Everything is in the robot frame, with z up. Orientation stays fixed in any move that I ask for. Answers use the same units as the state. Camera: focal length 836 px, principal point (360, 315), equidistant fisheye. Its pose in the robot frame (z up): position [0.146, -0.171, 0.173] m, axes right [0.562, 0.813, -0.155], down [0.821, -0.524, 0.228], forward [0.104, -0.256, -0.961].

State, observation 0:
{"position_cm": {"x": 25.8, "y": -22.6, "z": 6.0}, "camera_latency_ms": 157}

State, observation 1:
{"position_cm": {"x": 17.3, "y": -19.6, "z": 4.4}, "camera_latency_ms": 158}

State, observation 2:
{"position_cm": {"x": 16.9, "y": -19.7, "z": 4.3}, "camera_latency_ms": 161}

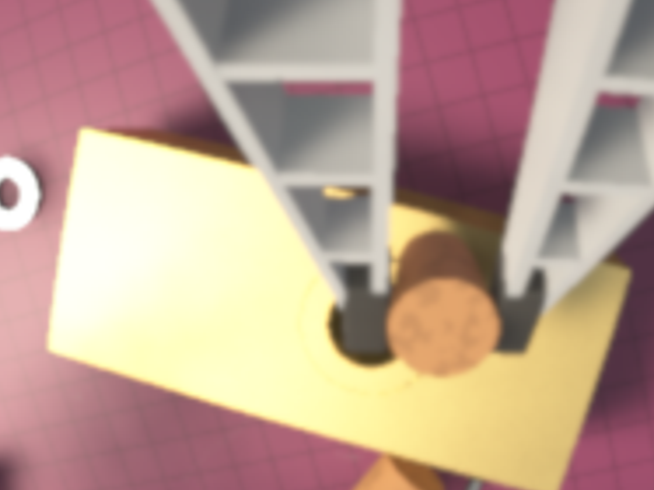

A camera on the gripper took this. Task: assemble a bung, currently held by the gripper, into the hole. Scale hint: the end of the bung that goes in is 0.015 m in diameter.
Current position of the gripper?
{"x": 16.9, "y": -19.7, "z": 4.3}
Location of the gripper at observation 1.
{"x": 17.3, "y": -19.6, "z": 4.4}
